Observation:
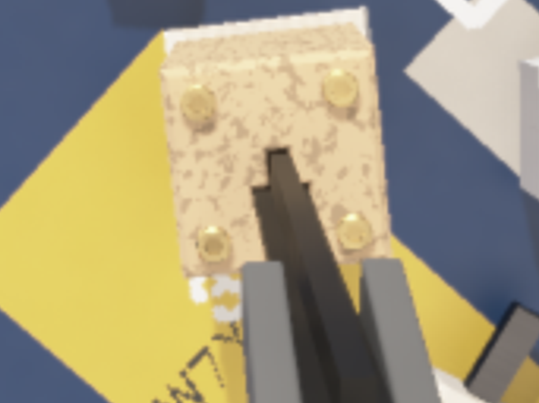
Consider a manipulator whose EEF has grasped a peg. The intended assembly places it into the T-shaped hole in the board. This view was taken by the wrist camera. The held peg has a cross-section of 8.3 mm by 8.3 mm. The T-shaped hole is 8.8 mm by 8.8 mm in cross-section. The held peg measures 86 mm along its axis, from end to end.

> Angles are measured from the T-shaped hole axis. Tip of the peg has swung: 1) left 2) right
1
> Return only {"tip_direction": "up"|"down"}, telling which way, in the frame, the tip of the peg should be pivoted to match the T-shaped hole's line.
{"tip_direction": "down"}
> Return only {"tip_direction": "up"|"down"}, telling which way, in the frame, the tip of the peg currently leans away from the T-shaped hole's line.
{"tip_direction": "up"}
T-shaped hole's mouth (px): [280, 177]
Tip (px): [281, 180]
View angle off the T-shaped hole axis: 12 deg
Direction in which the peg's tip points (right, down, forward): [0.03, -0.19, 0.98]
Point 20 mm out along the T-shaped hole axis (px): [282, 206]
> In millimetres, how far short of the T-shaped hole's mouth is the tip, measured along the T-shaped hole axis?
Unclear from nearly end-on: roughly 0 to 11 mm. A look from the side would help.
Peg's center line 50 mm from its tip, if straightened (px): [288, 270]
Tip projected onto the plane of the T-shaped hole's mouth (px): [280, 178]
